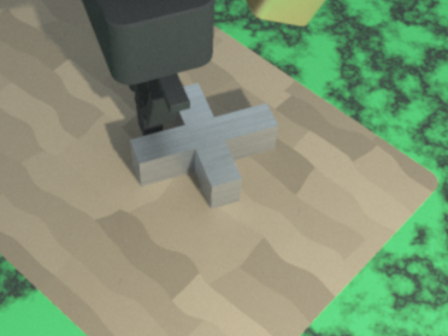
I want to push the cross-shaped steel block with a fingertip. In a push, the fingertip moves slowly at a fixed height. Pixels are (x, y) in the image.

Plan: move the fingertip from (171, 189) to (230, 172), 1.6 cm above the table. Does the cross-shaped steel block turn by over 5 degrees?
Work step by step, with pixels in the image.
In the image, it goes mostly right.
The center of mass is at (204, 144).
The push's line passes below the center of mass.
Pushing right, below the center of mass, turns it counterclockwise.
Answer: Yes
